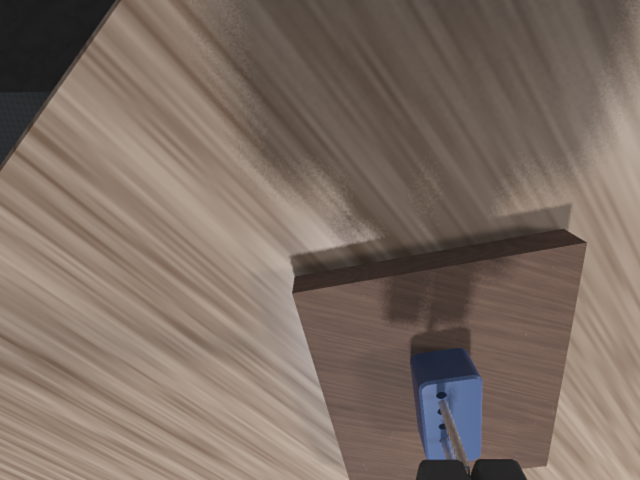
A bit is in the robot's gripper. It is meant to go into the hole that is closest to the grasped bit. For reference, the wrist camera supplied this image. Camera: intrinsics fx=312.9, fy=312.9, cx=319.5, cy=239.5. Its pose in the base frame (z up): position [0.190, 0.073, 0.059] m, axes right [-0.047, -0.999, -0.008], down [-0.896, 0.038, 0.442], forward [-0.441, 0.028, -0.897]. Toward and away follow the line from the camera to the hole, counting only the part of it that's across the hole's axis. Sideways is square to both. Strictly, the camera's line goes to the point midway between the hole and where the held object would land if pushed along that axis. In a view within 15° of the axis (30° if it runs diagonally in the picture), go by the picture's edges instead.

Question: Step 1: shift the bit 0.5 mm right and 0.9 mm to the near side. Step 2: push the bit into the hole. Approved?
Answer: Yes. It's already straight, so go ahead.

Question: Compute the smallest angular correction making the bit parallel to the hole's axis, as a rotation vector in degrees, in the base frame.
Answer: [2, 0, 0]

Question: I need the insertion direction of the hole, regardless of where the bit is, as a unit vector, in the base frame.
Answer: [0.00, 0.00, -1.00]

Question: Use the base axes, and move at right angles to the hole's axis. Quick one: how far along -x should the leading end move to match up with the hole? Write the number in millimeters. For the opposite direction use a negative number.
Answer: -1.0

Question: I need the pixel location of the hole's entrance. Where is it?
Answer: (441, 395)

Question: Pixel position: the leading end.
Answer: (442, 401)

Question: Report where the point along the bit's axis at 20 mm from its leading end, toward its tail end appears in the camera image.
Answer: (462, 460)

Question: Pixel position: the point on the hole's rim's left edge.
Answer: (436, 396)

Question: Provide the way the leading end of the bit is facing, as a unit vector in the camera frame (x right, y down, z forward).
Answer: [0.04, -0.44, 0.90]

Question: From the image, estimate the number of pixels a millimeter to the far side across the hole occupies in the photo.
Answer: 1.8

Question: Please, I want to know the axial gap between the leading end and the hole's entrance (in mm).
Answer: 1.9 mm

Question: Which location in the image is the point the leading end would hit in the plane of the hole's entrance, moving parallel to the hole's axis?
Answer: (440, 397)

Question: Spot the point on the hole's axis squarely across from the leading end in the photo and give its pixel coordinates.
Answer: (443, 400)

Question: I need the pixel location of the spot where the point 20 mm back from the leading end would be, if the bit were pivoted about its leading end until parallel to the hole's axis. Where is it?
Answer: (464, 460)
